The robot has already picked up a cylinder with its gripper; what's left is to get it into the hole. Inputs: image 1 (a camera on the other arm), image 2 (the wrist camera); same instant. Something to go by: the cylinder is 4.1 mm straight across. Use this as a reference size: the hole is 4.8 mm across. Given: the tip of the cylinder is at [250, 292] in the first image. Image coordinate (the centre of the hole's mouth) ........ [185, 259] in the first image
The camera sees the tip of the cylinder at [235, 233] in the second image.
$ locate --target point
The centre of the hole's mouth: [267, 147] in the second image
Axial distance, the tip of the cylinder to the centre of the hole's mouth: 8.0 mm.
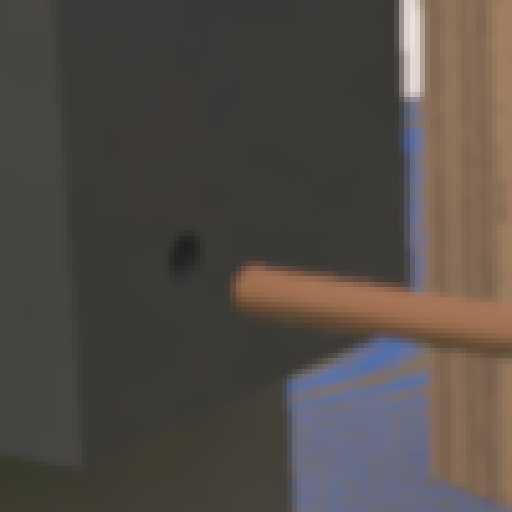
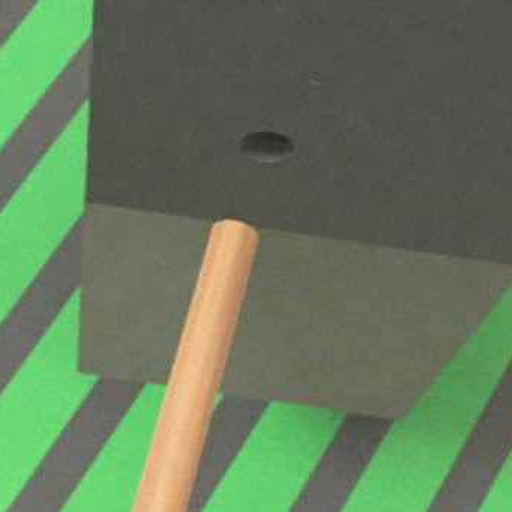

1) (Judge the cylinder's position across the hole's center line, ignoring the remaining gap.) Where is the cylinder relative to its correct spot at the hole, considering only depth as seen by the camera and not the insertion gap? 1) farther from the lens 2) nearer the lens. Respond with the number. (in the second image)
1

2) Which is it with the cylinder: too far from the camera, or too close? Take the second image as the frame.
Too far from the camera, 1 mm.

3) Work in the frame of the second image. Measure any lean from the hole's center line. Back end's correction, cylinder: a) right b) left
a

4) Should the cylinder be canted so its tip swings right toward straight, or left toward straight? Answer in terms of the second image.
Left

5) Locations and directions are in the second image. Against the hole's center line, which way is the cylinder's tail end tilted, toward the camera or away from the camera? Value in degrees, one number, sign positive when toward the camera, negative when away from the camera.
1
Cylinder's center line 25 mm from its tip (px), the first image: [488, 329]
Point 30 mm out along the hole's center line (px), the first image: [489, 294]
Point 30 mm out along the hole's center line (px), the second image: [232, 469]
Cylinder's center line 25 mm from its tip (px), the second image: [162, 497]
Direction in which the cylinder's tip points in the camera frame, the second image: [0.26, -0.90, 0.36]
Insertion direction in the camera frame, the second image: [0.13, -0.93, 0.35]
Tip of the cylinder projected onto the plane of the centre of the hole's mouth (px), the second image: [244, 154]
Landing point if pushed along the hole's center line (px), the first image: [174, 282]

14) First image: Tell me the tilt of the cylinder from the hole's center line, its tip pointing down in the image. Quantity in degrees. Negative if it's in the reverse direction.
-1

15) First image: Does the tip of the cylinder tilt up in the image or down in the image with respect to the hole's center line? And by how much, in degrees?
Up, 1°

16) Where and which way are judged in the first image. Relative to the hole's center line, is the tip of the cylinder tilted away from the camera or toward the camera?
Away

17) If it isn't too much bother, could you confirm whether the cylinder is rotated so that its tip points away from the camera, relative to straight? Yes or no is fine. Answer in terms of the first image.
Yes
